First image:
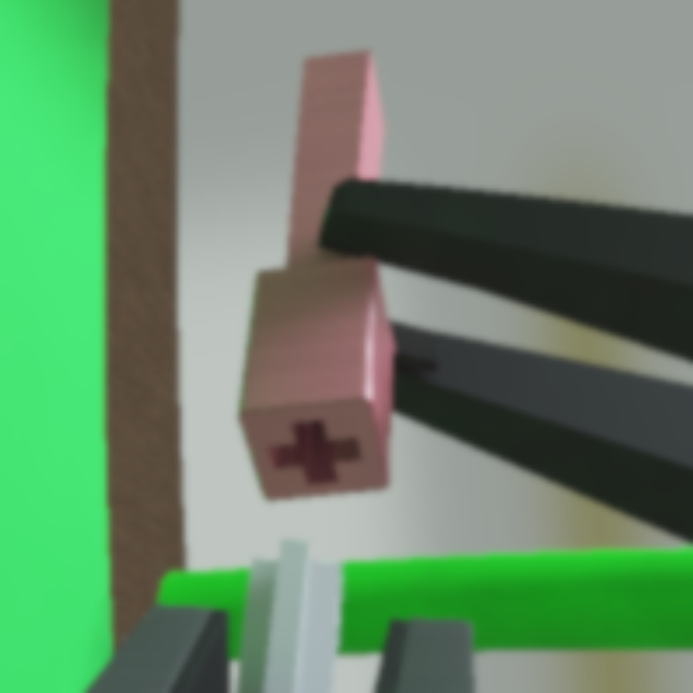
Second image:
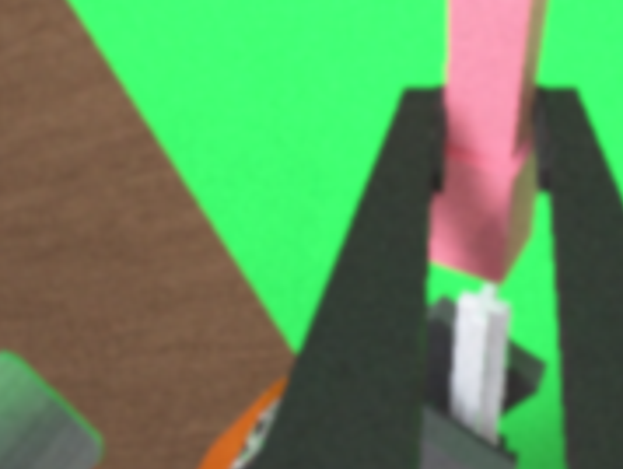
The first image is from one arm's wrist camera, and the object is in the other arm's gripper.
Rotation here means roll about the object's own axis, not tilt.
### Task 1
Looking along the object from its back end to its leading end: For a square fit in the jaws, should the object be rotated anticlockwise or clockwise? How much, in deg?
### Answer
Anticlockwise, 24°
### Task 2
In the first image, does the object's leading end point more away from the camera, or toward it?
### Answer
Toward
